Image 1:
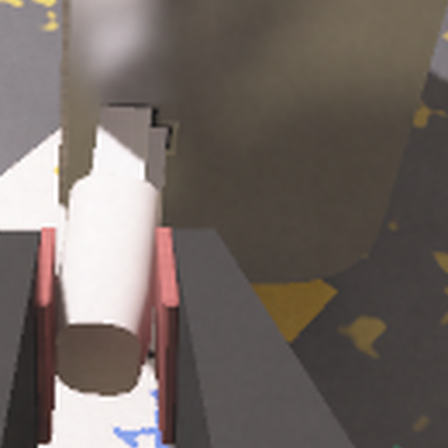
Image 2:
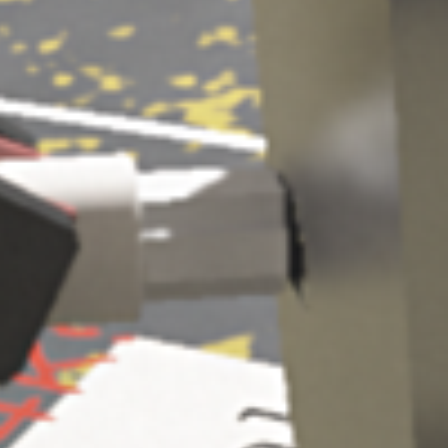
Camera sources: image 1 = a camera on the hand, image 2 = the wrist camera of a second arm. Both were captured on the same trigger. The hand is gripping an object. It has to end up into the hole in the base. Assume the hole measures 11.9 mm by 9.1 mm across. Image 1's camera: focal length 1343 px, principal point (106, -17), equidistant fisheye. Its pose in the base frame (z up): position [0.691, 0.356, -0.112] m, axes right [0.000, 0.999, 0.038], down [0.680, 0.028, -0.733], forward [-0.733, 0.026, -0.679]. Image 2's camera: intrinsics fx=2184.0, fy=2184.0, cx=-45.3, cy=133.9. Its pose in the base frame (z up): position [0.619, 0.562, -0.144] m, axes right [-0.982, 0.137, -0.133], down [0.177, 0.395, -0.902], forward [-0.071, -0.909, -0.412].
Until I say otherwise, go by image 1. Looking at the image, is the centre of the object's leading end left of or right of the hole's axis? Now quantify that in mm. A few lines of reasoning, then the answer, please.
Tip at (126, 137), hole at (130, 136)
Gap along the axis ≈ 0.9 mm
Pushed straight in, it lands at (126, 131)
Its miss has a component of 4.0 px left
Scale that way ≈ 7.33 px/mm
Offset = 4.0 / 7.33 = 0.5 mm
So: left, 0.5 mm
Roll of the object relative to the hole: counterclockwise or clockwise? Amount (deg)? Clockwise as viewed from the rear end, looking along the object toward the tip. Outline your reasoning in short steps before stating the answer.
Across its tip, its midline runs from (93, 134) to (158, 139)
Matched to the hole, that would run from (93, 133) to (158, 140)
So it's rolled about 2° counterclockwise
So: counterclockwise, 2°
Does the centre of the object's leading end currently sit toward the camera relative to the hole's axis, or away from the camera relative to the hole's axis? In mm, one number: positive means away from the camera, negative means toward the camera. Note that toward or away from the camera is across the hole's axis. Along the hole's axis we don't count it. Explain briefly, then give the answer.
Image 1: tip at (126, 137), hole at (130, 136)
Image 2: tip at (279, 230), hole at (290, 239)
Let g be the gap along the axis, d the offset away from image 1's camera, and s the offset to the right in image 1
s ≈ -0.5 mm
In image 1 it looks 0.0 mm out along the axis: 0.76 g + 0.65 d = 0.0
In image 2 it looks -1.2 mm across the axis (down is positive): 0.9 d + 0.43 s = -1.2
Solving: g = 0.9 mm, d = -1.1 mm
So: -1.1
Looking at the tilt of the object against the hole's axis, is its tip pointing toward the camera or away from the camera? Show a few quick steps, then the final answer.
If it were straight, the object would be seen about 49° from end-on
It's seen about 44° from end-on
Its rear end leans 49 - 44 = 5° toward the camera, so its tip points away from the camera
So: away
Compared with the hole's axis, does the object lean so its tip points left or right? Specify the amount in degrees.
right, 5°
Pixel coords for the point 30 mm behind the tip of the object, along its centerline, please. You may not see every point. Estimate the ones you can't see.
(104, 309)
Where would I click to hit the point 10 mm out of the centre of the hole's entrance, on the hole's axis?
(130, 194)
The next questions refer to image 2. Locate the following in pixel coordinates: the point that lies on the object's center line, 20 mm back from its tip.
(87, 241)
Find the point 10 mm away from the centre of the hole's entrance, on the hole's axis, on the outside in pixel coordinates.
(197, 257)
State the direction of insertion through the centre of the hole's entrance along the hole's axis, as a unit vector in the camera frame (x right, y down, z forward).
[0.98, -0.18, 0.07]
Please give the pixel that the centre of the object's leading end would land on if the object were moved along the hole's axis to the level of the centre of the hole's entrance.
(288, 228)
